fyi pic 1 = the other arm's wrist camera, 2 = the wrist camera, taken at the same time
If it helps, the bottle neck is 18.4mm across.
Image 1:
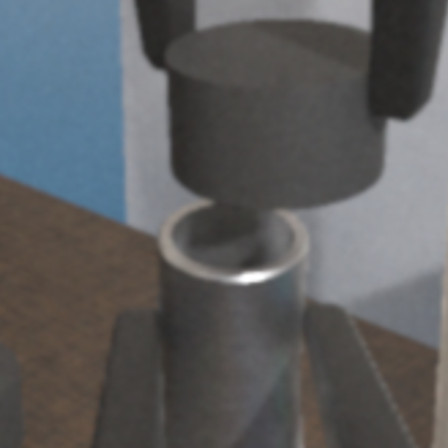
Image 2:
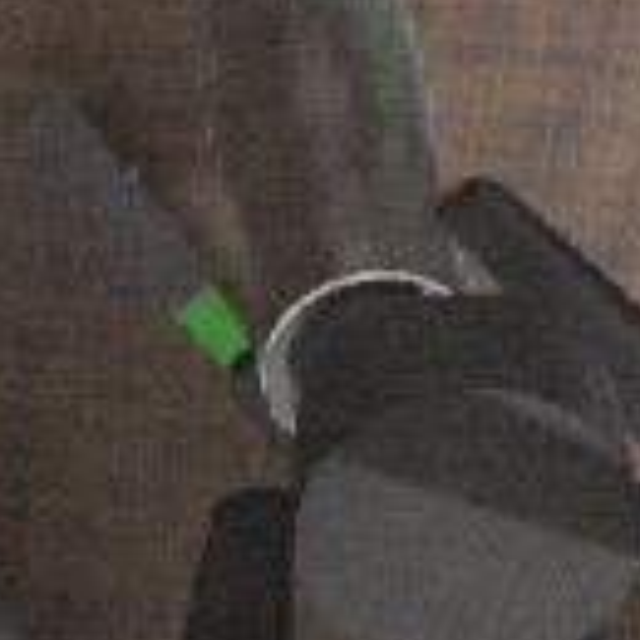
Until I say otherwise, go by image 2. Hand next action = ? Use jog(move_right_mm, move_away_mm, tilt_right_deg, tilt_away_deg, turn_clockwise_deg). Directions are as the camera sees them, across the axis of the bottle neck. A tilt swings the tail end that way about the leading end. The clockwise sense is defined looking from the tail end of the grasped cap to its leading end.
jog(-5.0, 0.5, 4, 5, 0)
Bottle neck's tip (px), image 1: (232, 234)
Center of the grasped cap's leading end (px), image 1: (276, 165)
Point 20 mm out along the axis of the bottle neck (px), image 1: (236, 86)
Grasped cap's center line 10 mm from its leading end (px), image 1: (276, 83)
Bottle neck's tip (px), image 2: (375, 372)
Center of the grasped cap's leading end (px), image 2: (456, 432)
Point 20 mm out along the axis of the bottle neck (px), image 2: (410, 531)
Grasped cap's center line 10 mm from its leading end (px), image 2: (465, 507)
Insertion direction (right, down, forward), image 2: [-0.11, -0.59, 0.80]
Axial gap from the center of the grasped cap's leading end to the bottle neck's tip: 10.6 mm
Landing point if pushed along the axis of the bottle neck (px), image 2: (435, 352)
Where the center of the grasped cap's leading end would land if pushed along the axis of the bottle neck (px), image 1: (272, 242)
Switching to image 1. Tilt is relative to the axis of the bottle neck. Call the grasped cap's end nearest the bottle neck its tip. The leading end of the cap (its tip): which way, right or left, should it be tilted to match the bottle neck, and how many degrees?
Left, 2°
